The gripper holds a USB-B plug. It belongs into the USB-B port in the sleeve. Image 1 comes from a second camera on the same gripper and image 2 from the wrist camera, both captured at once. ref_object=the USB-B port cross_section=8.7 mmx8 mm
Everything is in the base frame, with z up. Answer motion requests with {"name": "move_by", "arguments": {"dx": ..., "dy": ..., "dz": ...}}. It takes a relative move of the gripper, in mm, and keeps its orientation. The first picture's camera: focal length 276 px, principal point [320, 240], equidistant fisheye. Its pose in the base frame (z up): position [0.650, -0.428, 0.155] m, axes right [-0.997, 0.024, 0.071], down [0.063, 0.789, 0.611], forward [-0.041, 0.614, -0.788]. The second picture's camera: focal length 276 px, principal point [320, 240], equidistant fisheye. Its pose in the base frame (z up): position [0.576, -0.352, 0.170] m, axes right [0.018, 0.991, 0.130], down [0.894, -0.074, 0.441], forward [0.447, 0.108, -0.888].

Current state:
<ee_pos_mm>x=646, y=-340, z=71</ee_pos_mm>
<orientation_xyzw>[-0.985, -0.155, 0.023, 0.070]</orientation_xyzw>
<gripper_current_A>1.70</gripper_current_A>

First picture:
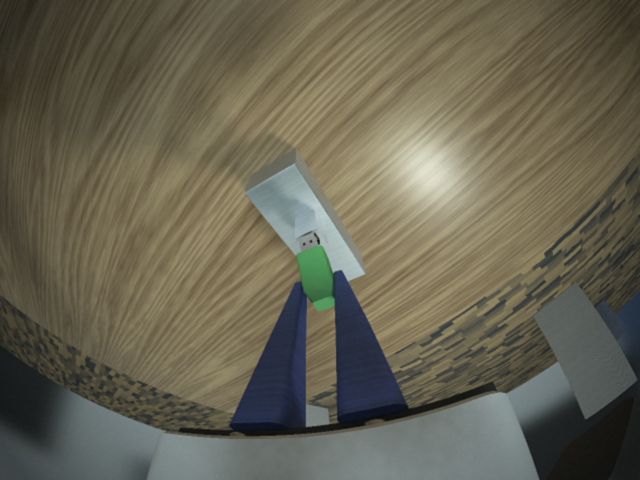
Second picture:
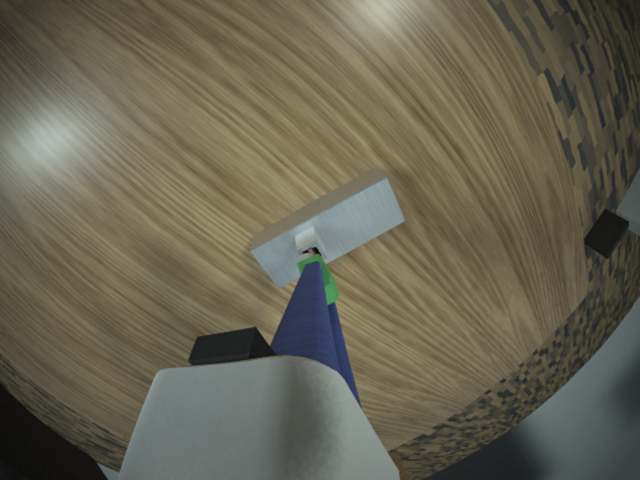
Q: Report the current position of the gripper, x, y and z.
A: x=646, y=-340, z=71

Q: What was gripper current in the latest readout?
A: 1.70 A

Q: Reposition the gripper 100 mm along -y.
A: {"name": "move_by", "arguments": {"dx": 0, "dy": -100, "dz": 0}}
